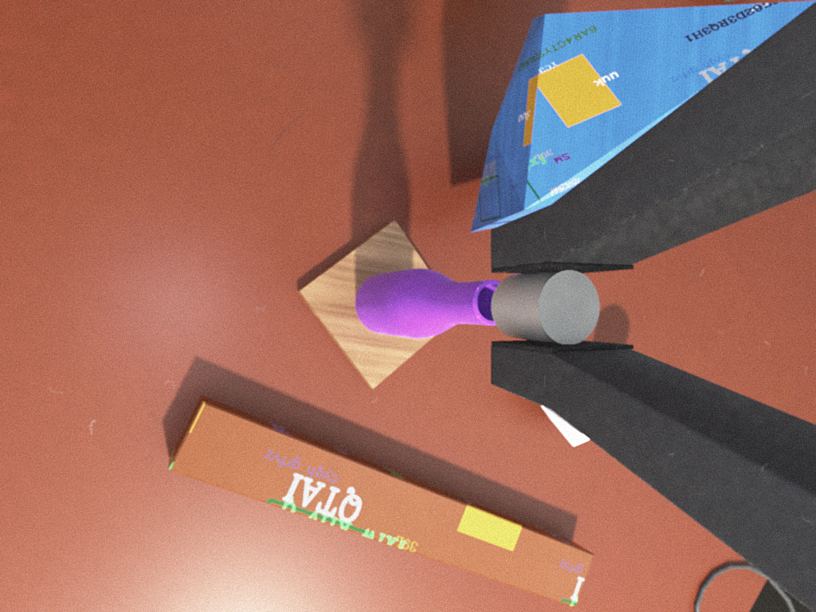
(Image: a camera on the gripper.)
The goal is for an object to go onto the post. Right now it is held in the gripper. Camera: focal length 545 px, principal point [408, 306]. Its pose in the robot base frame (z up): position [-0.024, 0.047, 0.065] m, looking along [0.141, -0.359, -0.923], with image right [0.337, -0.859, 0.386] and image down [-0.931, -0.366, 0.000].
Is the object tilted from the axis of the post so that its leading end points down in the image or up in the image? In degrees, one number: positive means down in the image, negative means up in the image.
-1
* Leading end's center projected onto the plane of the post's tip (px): [492, 306]

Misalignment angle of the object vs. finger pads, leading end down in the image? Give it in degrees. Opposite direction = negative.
-1
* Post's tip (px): [493, 302]
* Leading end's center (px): [518, 306]
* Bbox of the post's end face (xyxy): [473, 279, 512, 325]

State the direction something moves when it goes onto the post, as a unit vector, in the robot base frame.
[0.00, 0.00, -1.00]

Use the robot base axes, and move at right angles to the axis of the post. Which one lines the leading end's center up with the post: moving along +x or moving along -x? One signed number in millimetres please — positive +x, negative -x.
1.0

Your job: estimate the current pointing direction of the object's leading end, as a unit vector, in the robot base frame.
[0.02, -0.01, -1.00]

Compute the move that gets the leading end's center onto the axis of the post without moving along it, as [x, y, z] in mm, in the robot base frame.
[1.0, 0.2, 0.0]
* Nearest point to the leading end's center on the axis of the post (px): [519, 302]
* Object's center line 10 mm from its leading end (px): [543, 306]
